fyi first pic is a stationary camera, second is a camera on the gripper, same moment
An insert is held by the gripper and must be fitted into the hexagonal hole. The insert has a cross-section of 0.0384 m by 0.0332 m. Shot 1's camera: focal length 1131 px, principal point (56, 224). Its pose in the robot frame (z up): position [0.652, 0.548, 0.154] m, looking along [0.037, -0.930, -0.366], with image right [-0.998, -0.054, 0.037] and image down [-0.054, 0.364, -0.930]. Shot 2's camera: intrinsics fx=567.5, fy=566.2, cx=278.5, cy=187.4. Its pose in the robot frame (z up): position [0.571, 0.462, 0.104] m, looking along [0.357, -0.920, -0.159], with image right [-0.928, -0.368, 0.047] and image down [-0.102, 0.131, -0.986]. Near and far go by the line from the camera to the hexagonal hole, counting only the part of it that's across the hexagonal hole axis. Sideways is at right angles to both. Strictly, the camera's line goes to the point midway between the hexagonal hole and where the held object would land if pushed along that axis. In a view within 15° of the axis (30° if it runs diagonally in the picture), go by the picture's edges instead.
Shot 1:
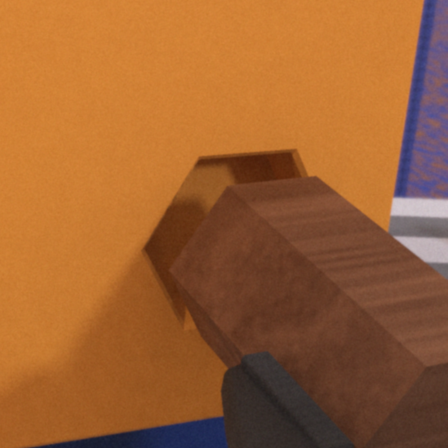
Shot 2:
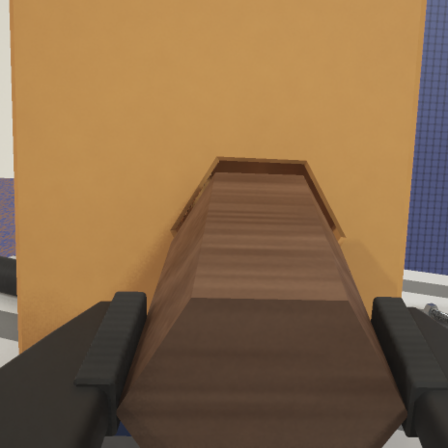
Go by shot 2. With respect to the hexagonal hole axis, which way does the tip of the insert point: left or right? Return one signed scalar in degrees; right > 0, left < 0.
-2
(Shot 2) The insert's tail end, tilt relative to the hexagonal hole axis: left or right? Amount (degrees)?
right, 2 degrees
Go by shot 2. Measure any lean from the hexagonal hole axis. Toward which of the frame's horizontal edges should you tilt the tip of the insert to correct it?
Toward the bottom edge
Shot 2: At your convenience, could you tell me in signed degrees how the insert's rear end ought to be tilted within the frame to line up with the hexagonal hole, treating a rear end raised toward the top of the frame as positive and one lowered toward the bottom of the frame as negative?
+8°
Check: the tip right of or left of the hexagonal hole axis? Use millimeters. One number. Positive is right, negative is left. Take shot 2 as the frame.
0
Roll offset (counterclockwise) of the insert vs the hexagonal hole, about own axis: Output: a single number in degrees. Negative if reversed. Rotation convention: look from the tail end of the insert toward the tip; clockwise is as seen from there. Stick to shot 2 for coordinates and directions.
0
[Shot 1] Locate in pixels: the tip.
(257, 257)
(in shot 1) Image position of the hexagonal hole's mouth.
(239, 240)
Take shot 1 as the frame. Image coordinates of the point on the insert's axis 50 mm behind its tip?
(420, 415)
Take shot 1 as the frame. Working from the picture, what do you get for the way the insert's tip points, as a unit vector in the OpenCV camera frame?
[-0.37, -0.47, 0.80]
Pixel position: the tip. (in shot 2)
(256, 244)
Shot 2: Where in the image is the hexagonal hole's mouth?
(258, 234)
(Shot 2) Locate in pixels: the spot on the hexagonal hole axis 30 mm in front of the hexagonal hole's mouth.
(255, 272)
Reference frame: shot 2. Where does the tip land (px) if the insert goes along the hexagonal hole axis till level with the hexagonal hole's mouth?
(257, 235)
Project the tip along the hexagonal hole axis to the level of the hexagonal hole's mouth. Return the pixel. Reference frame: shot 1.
(238, 242)
